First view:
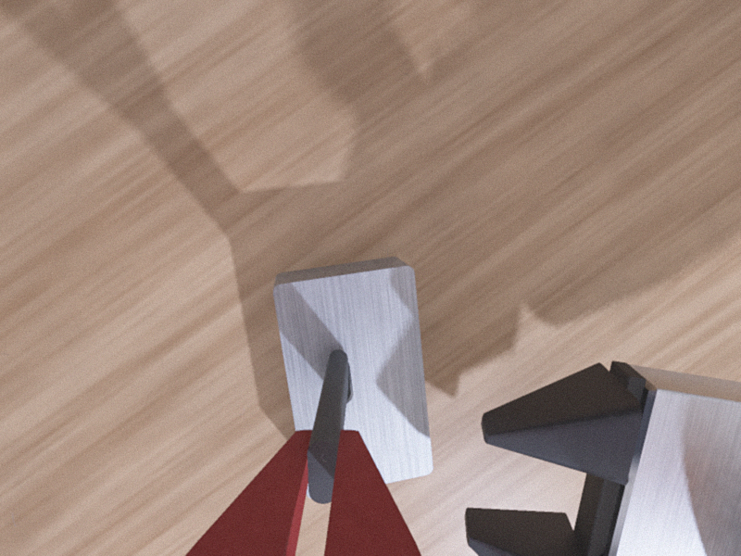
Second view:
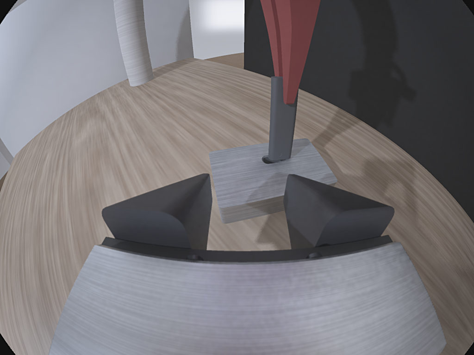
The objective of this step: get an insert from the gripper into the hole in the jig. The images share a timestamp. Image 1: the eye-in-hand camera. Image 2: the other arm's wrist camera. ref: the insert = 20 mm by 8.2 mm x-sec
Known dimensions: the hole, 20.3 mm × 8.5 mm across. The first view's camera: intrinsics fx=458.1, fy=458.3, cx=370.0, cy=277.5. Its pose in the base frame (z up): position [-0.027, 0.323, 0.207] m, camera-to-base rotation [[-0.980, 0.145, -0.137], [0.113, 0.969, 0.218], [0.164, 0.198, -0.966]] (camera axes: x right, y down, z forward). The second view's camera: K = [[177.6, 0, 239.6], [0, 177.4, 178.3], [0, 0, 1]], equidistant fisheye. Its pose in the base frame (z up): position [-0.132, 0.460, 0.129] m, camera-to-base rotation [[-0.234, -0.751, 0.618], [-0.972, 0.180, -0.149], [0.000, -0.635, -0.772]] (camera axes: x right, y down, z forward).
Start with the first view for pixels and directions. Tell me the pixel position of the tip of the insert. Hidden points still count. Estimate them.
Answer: [338, 372]
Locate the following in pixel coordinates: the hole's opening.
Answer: [339, 381]
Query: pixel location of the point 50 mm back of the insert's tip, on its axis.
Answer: [327, 439]
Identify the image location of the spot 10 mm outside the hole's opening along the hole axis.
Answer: [342, 391]
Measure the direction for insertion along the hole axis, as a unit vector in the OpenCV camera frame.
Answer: [-0.16, -0.20, 0.97]
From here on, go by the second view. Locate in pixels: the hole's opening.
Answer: [274, 158]
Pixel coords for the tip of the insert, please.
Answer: [279, 157]
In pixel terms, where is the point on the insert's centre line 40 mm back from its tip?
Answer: [283, 112]
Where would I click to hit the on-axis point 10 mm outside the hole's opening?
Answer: [276, 149]
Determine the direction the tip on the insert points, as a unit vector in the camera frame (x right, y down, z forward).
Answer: [0.04, 0.75, 0.66]
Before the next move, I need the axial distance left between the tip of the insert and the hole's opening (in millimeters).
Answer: 1.0 mm
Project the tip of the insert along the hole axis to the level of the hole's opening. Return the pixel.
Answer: [279, 157]
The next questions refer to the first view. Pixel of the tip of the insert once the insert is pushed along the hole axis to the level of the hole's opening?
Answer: [338, 371]
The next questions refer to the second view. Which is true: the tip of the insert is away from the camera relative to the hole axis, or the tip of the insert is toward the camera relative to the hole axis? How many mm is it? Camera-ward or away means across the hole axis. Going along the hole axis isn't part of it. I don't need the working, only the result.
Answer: away, 2.3 mm
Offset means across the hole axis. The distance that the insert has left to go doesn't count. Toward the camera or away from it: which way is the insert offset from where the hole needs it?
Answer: Away
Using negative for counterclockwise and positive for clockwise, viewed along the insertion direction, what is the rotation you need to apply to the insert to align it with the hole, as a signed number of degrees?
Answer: -6°
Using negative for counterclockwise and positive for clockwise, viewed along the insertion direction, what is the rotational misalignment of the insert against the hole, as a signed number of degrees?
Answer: +6°
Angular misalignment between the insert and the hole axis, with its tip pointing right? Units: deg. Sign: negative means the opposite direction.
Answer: +5
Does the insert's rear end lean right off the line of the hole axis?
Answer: no
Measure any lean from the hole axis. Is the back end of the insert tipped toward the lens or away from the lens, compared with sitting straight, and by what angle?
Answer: Away from the lens, 8°
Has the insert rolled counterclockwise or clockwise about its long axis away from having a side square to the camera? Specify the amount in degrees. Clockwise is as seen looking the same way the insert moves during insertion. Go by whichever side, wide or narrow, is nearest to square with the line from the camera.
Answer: counterclockwise, 21°
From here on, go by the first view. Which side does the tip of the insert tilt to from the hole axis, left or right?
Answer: right
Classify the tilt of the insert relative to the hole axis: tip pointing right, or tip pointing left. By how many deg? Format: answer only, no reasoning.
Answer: right, 10°
